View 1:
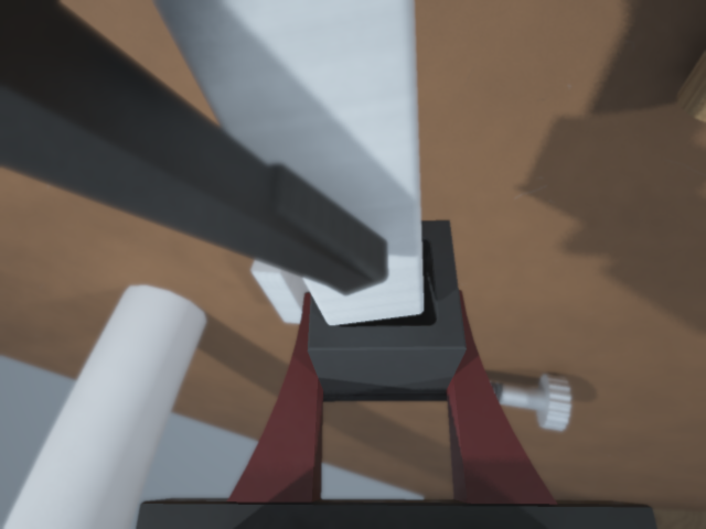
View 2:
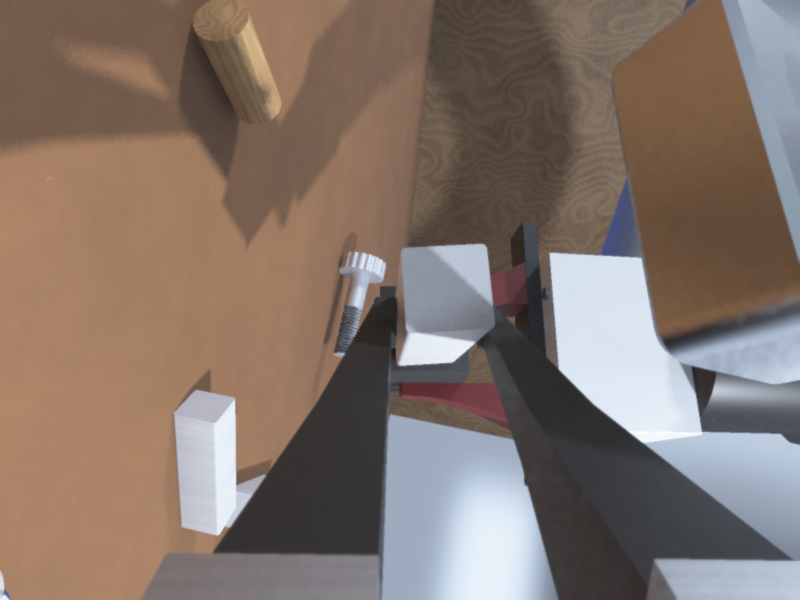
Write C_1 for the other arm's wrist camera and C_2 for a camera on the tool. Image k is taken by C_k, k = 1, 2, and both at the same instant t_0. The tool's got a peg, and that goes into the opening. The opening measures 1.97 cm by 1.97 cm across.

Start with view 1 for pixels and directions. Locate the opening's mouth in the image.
x=384, y=279

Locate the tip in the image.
x=370, y=276

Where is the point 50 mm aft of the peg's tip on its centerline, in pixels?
x=313, y=50

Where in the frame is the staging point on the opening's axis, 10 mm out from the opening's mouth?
x=384, y=252

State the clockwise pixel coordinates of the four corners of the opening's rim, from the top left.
x=336, y=239, x=429, y=237, x=438, y=324, x=333, y=325

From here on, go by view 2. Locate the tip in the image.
x=423, y=335

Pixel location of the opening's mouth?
x=423, y=328

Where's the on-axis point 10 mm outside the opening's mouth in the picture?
x=425, y=319

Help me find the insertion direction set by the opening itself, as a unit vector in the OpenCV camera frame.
[-0.01, 0.32, 0.95]

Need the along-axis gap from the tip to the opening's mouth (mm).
1.3 mm

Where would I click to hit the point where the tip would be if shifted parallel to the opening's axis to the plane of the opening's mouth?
x=423, y=336

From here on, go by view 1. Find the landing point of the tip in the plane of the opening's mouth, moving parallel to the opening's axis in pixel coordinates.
x=370, y=279

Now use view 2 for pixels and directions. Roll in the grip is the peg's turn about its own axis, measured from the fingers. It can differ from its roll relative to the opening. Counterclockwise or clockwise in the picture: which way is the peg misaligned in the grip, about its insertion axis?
counterclockwise

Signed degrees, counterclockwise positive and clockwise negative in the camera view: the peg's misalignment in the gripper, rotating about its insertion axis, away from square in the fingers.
5°

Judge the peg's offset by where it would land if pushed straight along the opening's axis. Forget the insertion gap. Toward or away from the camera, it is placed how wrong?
Too much toward the camera

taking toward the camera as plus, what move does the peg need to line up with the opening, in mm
-2.7 mm

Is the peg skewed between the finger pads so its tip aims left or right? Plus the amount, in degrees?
left, 2°

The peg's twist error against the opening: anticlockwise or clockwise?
The twist error is anticlockwise.

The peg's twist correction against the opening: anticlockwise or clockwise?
The twist correction is clockwise.

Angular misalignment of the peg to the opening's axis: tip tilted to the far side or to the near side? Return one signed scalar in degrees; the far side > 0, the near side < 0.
5

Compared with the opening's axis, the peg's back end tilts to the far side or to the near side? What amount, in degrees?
near side, 5°

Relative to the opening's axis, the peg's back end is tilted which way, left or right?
right

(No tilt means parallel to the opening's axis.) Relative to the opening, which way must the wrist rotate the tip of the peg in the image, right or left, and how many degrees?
Right, 3 degrees

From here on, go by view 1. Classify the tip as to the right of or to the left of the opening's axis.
left

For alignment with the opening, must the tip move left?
no
